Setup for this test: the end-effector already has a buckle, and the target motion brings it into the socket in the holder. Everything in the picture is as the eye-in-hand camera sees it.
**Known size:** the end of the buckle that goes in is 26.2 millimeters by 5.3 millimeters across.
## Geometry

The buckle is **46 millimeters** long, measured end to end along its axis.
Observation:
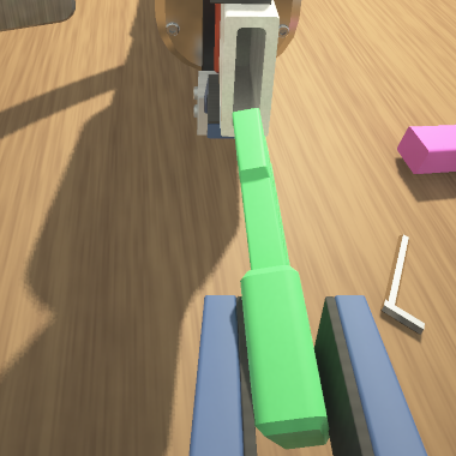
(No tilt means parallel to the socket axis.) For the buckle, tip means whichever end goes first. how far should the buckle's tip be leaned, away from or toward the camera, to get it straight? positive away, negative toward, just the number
+17°
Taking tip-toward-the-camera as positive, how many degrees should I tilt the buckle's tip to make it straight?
-17 degrees
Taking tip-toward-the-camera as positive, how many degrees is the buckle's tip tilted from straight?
17 degrees
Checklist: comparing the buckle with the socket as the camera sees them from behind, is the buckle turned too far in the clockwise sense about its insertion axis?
No
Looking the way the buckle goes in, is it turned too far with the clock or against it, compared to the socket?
Against it
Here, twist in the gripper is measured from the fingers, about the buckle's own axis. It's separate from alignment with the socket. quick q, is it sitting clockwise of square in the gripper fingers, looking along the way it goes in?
no
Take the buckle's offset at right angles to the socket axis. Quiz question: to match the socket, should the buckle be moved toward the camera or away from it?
Toward it
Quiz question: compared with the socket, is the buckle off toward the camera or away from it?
Away from it
